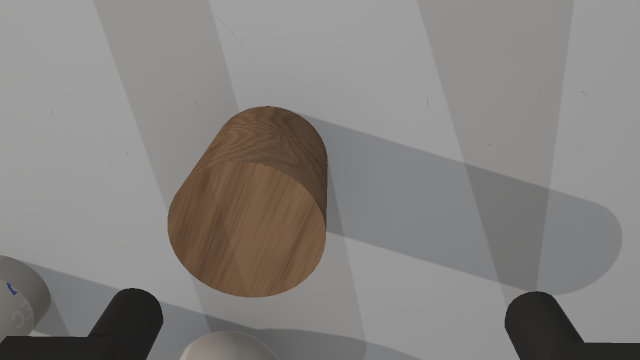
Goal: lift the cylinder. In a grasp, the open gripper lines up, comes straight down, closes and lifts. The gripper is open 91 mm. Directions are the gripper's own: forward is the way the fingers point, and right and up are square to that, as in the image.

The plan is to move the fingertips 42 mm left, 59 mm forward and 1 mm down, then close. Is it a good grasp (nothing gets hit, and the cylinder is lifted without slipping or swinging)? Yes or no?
Yes
